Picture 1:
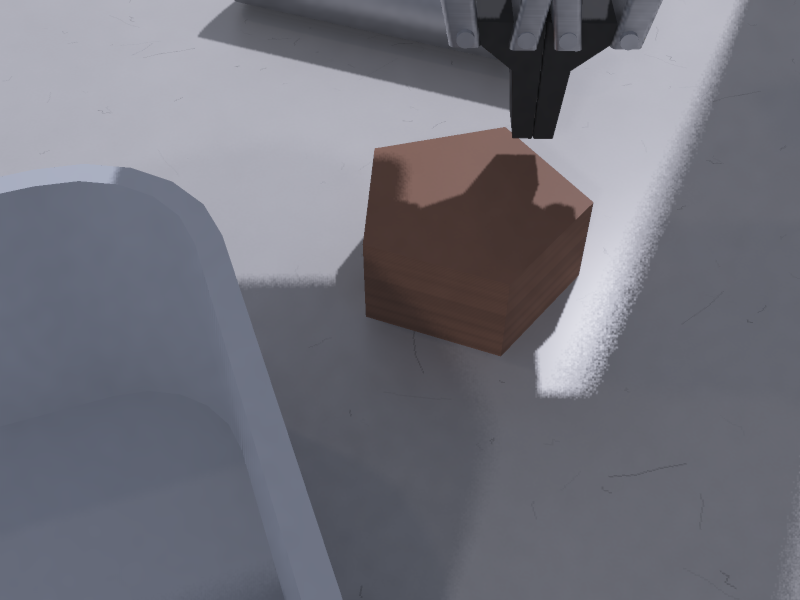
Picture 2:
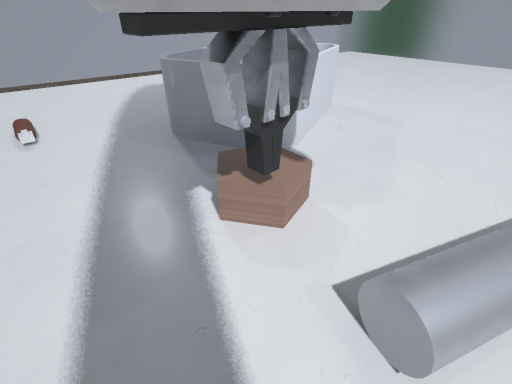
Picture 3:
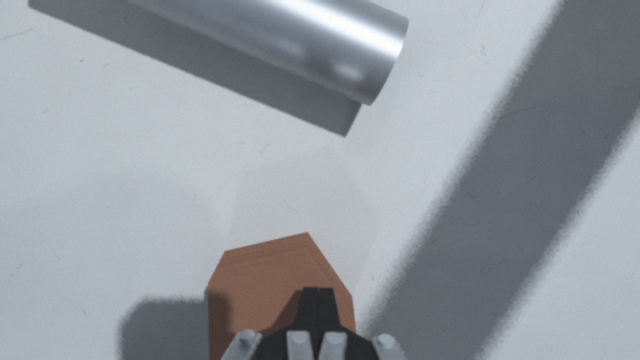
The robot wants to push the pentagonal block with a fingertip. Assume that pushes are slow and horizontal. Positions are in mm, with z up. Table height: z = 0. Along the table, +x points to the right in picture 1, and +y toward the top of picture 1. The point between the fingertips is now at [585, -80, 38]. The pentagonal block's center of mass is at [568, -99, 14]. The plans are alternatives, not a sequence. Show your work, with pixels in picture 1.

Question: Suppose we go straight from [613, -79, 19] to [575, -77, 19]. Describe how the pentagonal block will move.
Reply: Center of mass: [466, 235]
Path: [618, 174] to [488, 170]
Looking along the push, its line passes 23 mm right of the center of mass.
Pushing on the right turns it counterclockwise.
Answer: It slides, and turns counterclockwise by about 30° (seen from above).

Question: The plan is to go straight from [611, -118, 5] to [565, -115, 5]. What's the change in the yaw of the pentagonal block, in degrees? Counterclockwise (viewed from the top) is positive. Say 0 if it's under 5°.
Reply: Center of mass: [466, 235]
Path: [624, 306] to [457, 299]
Looking along the push, its line passes 16 mm left of the center of mass.
Pushing on the left turns it clockwise.
Answer: -37

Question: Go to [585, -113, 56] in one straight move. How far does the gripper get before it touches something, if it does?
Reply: Path of the gripper's tip: [530, 123] to [550, 150]
Height above the table: 38 mm to 56 mm
Nothing is in the way.
Answer: All the way

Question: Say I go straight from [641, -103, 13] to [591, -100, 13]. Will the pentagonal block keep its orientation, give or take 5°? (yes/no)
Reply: Center of mass: [466, 235]
Path: [727, 248] to [549, 241]
The line of the push goes through the center of mass.
That leaves almost no lever to turn it.
Answer: yes

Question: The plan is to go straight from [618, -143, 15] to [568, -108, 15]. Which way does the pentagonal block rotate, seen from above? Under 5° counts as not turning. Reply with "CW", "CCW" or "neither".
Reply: Center of mass: [466, 235]
Path: [676, 354] to [470, 256]
Looking along the push, its line passes 7 mm left of the center of mass.
Pushing on the left turns it clockwise.
Answer: CW

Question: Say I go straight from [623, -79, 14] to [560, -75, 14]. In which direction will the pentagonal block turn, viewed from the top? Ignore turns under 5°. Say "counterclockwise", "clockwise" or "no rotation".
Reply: Center of mass: [466, 235]
Path: [648, 187] to [436, 179]
Looking along the push, its line passes 24 mm right of the center of mass.
Pushing on the right turns it counterclockwise.
Answer: counterclockwise

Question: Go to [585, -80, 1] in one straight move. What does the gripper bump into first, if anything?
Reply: Path of the gripper's tip: [530, 123] to [518, 223]
Height above the table: 38 mm to 1 mm
After 10 mm, a finger hits the pentagonal block at [529, 167].
Answer: The pentagonal block

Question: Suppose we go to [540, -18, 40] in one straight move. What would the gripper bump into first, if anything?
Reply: Path of the gripper's tip: [530, 123] to [371, 1]
Height above the table: 38 mm to 40 mm
Nothing is in the way.
Answer: Nothing
